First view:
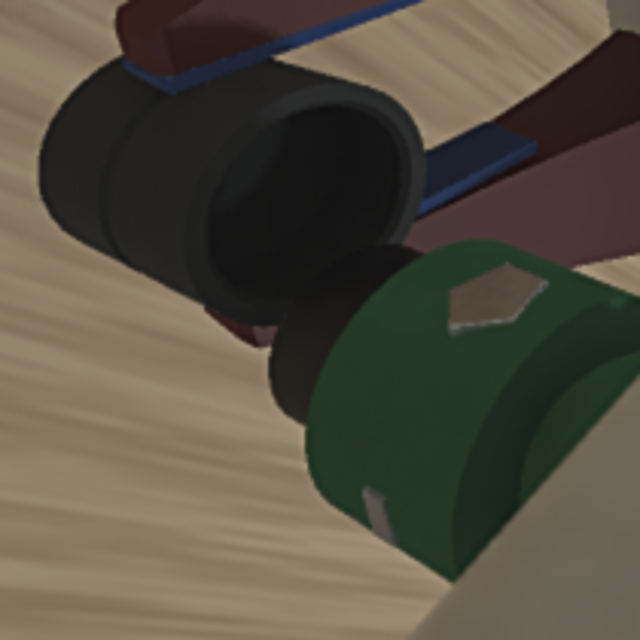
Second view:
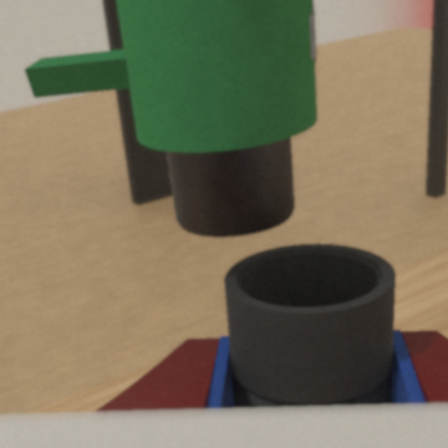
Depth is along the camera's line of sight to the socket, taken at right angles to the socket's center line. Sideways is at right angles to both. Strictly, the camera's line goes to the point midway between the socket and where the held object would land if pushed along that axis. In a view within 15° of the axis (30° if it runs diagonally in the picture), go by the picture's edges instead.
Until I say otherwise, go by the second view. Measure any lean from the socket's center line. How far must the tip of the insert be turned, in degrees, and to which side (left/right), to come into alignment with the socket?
2 degrees, left
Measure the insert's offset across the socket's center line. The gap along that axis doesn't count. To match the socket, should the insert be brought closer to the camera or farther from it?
Closer
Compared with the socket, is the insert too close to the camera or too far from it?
Too far
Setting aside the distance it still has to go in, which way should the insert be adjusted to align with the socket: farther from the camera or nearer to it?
Nearer
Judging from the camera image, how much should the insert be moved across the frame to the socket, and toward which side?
8 mm toward the right
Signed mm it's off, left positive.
8 mm
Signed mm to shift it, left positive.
-8 mm
